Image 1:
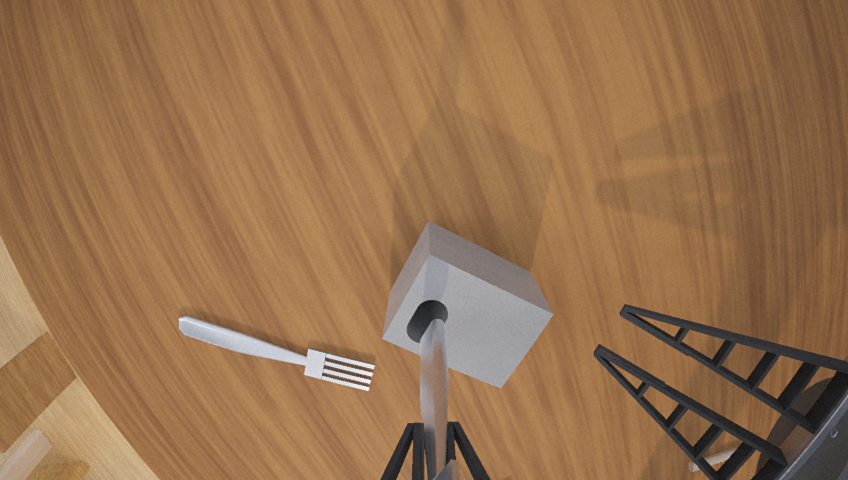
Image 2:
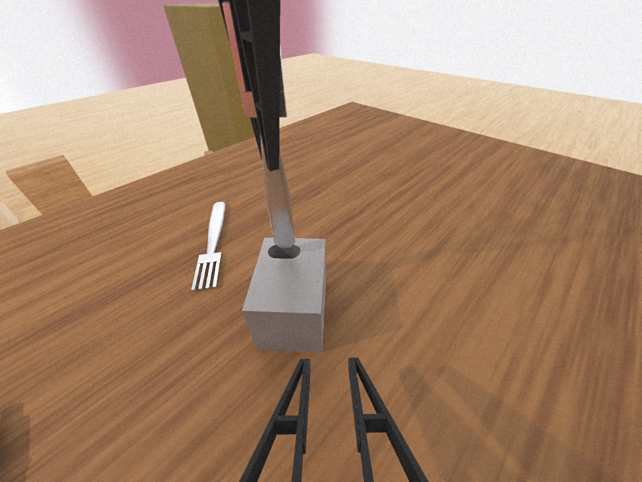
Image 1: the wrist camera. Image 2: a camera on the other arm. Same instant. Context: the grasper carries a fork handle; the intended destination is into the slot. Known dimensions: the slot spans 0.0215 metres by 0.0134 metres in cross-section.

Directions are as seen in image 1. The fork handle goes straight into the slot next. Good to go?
Yes. It's lined up and straight, so slide it straight in.
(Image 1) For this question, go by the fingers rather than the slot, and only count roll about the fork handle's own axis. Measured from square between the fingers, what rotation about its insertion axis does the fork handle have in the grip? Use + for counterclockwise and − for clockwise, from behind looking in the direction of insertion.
-29.0°
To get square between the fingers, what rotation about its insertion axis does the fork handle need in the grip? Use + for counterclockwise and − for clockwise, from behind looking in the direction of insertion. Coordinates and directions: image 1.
29.0°
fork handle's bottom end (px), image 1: [432, 328]
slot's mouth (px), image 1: [427, 322]
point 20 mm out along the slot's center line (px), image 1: [427, 348]
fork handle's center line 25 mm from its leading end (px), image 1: [433, 363]
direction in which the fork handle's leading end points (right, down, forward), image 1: [0.00, -0.32, 0.95]
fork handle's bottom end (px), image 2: [285, 246]
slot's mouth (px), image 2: [284, 251]
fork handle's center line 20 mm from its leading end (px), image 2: [281, 221]
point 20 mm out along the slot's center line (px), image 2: [280, 228]
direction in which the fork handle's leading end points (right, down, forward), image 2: [0.01, 0.73, 0.68]
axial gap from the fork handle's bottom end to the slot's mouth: 6.0 mm
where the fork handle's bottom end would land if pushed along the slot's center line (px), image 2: [286, 252]
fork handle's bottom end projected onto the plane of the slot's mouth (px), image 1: [431, 320]
